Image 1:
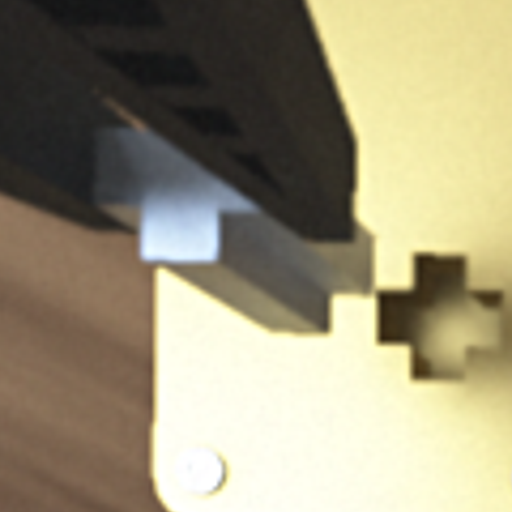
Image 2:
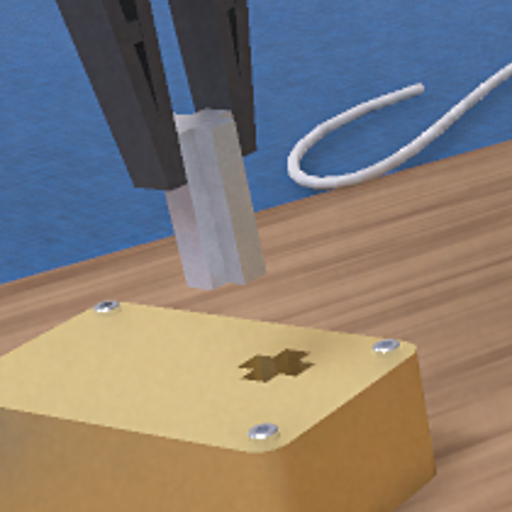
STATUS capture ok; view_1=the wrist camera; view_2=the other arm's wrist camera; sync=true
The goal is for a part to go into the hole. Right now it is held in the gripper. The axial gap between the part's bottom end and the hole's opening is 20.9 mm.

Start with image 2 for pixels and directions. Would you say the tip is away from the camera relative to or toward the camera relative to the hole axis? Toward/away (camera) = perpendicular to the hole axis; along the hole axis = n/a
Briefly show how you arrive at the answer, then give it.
Image 2: tip at (226, 274), hole at (276, 365)
Image 1: tip at (304, 263), hole at (438, 317)
Let g be the gap along the axis, d the offset away from image 2's camera, and s the offset to the right in image 2
s ≈ -5.4 mm
In image 2 it looks 17.3 mm out along the axis: 0.93 g + 0.38 d = 17.3
In image 1 it looks 4.8 mm across the axis (down is positive): -0.99 d + 0.12 s = 4.8
Solving: g = 20.9 mm, d = -5.5 mm
Answer: toward
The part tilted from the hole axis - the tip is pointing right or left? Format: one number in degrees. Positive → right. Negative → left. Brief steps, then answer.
Tip at (226, 274)
20 mm back along its center line: (201, 164)
If it were straight, that would be at (201, 164)
The difference has a component of 0.1 px left
At about 5.9 px/mm, that's 0.1 / 5.9 = 0.0 mm
Its rear end leans asin(0.0 / 20) = 0° that way
Answer: 0
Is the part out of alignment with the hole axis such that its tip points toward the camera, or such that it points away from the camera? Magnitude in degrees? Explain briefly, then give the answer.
Tip at (226, 274)
20 mm back along its center line: (201, 164)
If it were straight, that would be at (201, 164)
The difference has a component of 0.0 px toward the camera
At about 1.62 px/mm, that's 0.0 / 1.62 = 0.0 mm
Its rear end leans asin(0.0 / 20) = 0° that way
Answer: 0 degrees
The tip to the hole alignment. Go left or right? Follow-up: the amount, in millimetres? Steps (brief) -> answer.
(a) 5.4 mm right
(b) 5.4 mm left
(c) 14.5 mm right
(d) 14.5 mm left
Tip at (226, 274), hole at (276, 365)
Gap along the axis ≈ 20.9 mm
Pushed straight in, it lands at (250, 381)
Its miss has a component of 29.0 px left
Scale that way ≈ 5.41 px/mm
Offset = 29.0 / 5.41 = 5.4 mm
Answer: a
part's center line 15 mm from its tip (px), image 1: (243, 217)
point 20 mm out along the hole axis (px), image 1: (385, 269)
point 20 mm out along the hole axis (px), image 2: (254, 264)
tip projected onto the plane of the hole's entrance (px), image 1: (370, 314)
